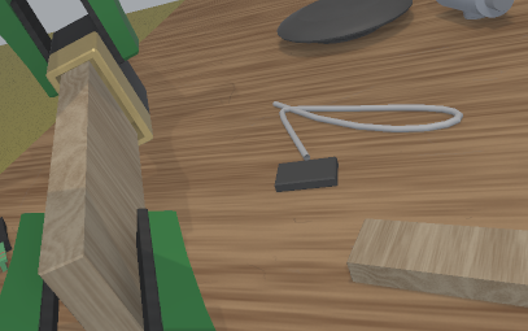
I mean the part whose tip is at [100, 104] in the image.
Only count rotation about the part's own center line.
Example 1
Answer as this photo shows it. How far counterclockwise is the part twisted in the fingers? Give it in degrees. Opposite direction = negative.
29
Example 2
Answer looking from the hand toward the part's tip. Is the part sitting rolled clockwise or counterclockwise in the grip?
counterclockwise
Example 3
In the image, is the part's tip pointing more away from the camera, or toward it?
away
